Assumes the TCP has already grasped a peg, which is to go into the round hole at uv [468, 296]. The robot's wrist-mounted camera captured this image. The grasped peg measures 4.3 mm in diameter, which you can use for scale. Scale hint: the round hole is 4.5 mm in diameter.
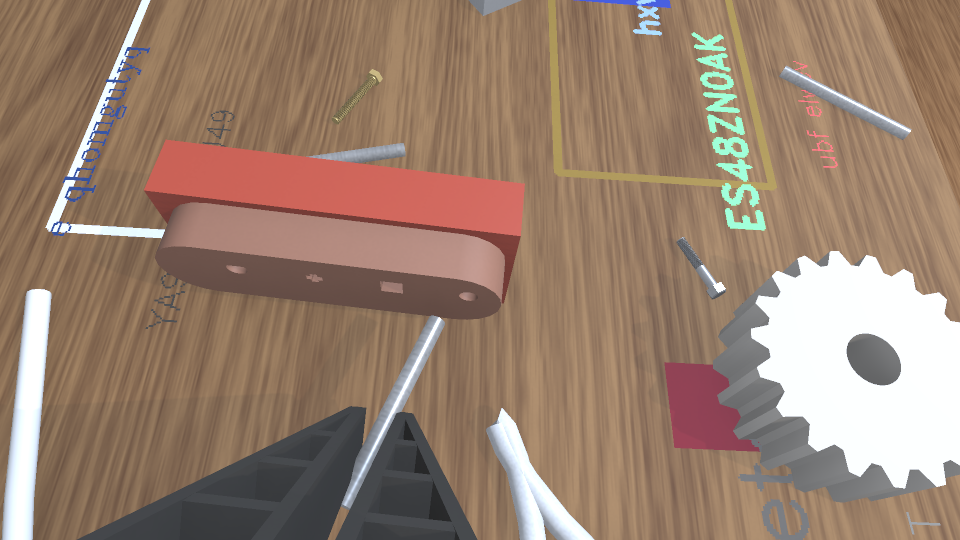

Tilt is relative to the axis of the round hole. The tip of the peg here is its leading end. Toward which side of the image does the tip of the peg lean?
Right
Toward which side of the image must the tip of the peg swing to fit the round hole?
Left
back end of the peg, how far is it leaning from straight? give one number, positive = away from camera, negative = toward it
-3.2°
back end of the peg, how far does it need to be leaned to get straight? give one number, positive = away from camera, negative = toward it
+3.2°
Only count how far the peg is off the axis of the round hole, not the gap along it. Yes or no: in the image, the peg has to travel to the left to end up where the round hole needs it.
No
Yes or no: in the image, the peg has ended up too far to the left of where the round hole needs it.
Yes
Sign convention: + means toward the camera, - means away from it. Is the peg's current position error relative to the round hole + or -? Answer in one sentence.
The error is -.
